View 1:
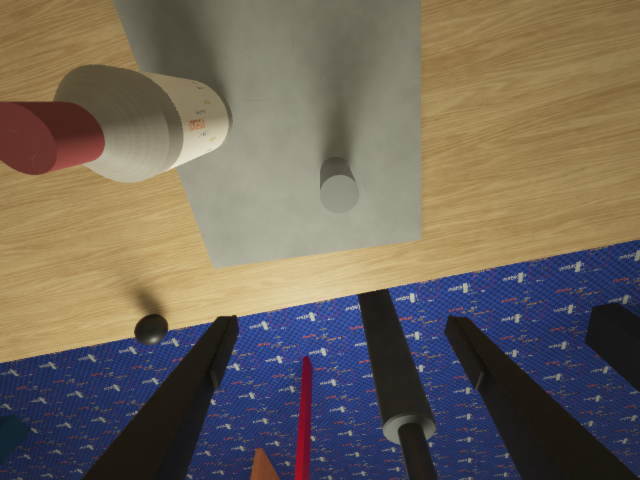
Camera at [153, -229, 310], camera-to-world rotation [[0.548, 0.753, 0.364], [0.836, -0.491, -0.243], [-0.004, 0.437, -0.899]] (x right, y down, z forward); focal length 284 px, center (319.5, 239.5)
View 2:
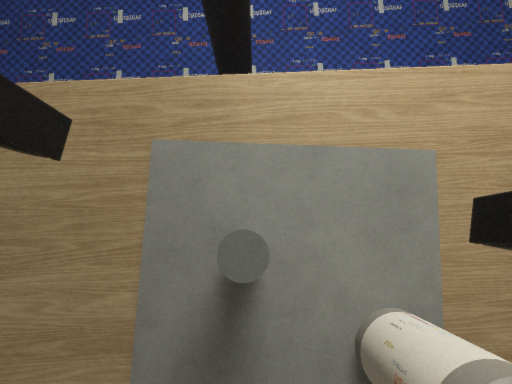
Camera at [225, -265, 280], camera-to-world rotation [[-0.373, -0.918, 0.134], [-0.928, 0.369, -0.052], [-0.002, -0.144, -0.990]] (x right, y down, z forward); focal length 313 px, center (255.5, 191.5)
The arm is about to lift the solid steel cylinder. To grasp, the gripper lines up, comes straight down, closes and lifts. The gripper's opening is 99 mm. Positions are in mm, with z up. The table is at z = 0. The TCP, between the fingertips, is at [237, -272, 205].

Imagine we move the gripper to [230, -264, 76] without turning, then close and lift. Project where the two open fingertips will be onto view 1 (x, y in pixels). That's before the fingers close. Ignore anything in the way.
[278, 209] and [392, 209]

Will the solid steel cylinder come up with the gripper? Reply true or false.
false
